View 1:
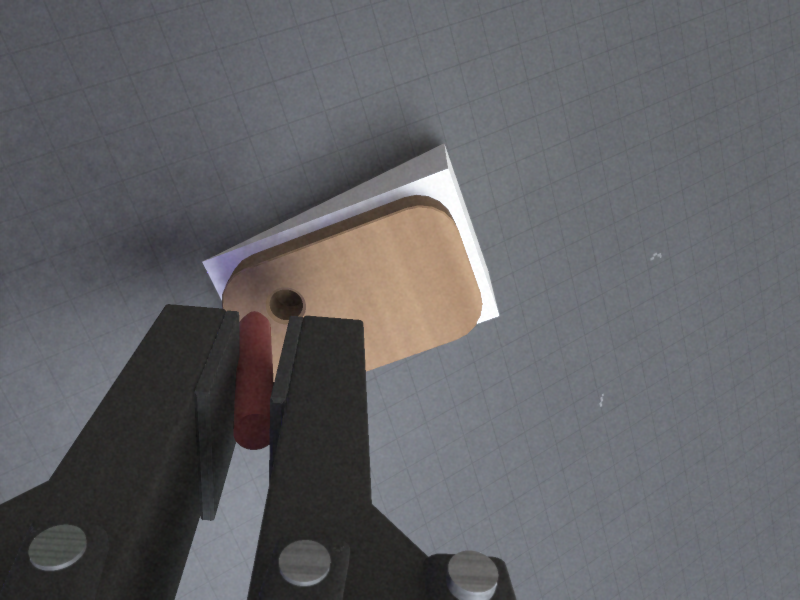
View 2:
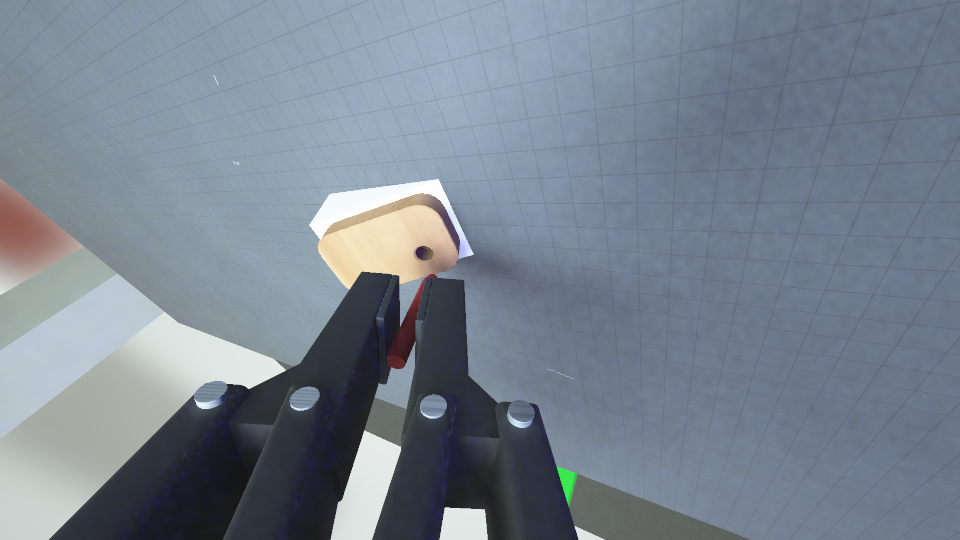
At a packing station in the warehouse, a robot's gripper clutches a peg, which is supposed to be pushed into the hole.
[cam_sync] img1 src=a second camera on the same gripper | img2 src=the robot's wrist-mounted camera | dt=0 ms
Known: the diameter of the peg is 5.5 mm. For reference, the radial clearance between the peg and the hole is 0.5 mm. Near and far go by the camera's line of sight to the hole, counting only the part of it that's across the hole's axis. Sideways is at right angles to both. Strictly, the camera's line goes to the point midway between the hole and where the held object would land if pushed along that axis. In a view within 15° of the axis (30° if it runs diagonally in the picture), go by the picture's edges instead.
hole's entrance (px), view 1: x=285, y=306
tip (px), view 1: x=254, y=320
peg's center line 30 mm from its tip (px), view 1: x=254, y=407
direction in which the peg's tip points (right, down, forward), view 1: [-0.18, -0.38, 0.91]
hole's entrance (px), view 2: x=424, y=254
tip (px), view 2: x=432, y=277
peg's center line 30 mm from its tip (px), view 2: x=402, y=344
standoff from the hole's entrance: 11 mm
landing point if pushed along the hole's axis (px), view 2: x=436, y=258
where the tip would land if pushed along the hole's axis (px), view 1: x=263, y=297

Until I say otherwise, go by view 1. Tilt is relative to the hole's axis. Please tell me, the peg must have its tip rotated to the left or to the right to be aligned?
To the right.
